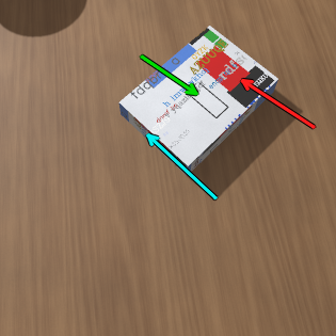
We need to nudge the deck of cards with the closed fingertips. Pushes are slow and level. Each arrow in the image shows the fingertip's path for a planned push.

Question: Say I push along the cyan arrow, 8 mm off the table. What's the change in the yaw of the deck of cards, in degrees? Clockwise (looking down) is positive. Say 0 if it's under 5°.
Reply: 38
